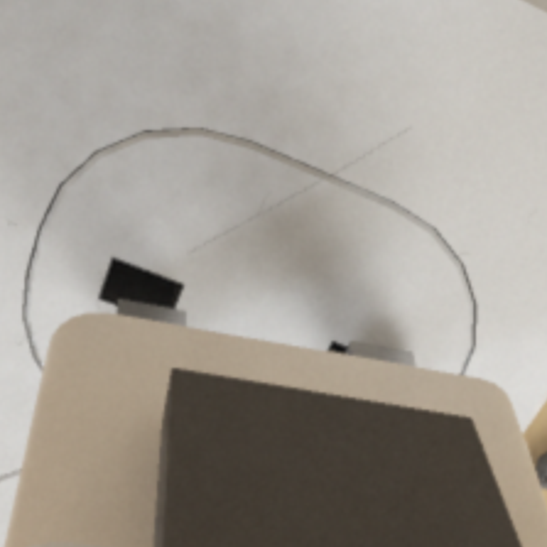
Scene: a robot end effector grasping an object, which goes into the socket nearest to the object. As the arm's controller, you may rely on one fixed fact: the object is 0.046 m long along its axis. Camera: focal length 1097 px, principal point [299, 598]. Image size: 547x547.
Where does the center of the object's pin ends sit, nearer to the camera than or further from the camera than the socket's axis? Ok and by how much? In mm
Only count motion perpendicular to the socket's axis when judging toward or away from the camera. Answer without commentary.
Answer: 0.4 mm further
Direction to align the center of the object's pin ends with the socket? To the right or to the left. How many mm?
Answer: 1.4 mm left
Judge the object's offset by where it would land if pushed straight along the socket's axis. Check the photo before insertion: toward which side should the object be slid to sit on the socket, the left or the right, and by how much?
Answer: The left, 1.4 mm
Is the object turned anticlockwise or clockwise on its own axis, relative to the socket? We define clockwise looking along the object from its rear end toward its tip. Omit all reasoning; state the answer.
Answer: anticlockwise
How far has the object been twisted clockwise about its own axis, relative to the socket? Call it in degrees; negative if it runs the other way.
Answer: -10
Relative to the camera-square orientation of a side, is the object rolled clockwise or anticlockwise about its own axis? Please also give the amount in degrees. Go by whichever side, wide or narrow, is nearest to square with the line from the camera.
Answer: 14° clockwise
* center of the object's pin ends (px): [265, 341]
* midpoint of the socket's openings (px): [251, 333]
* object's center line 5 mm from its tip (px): [266, 369]
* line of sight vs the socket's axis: 31°
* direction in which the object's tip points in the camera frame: [-0.05, -0.69, 0.72]
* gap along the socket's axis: 0.8 mm
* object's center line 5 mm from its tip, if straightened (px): [263, 370]
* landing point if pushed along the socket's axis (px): [265, 337]
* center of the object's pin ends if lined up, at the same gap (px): [250, 337]
